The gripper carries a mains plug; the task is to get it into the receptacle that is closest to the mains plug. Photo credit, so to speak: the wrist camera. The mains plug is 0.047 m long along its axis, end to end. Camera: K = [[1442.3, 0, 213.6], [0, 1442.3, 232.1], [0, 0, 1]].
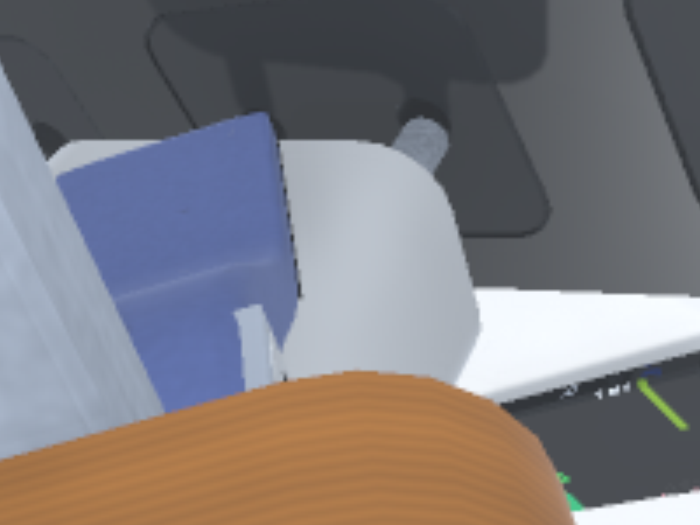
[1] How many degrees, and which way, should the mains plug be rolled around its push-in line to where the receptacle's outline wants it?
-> 7° counterclockwise.
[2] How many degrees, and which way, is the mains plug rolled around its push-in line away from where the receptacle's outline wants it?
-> 7° clockwise.
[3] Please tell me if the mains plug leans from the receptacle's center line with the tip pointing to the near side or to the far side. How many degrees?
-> Far side, 9°
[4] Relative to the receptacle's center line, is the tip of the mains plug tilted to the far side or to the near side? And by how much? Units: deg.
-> Far side, 9°
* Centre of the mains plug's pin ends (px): [335, 134]
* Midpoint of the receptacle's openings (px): [339, 125]
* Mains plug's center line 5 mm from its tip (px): [314, 164]
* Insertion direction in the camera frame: [0.48, -0.70, 0.53]
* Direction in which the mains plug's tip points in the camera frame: [0.45, -0.61, 0.66]
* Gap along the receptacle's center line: 1 mm
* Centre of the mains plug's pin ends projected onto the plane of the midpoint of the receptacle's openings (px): [341, 126]
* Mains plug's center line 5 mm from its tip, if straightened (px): [312, 170]
